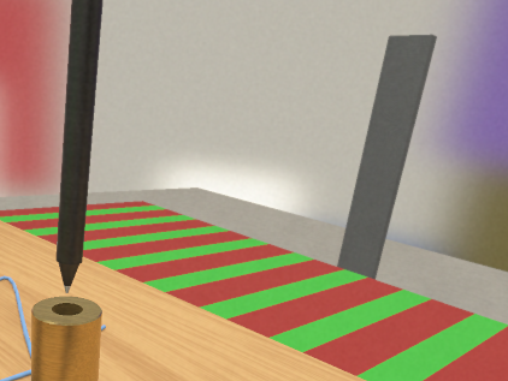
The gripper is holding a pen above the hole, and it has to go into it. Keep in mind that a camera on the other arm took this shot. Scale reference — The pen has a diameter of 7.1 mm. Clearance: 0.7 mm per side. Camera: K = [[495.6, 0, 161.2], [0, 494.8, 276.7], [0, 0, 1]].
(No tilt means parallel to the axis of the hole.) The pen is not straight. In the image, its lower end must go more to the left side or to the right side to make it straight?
right

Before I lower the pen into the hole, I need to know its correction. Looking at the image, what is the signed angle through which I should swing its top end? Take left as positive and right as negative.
2°

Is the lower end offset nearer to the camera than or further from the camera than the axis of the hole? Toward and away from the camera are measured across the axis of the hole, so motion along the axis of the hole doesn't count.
Further

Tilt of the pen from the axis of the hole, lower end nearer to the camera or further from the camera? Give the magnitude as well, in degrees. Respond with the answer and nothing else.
0°
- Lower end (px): (66, 292)
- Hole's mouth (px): (67, 309)
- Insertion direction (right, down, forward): [-0.09, 0.94, 0.34]
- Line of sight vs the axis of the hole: 66°
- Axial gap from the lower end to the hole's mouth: 4 mm
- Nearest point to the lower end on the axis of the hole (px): (67, 294)
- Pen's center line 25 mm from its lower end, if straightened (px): (69, 203)
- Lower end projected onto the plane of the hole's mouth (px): (66, 306)
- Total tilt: 2°
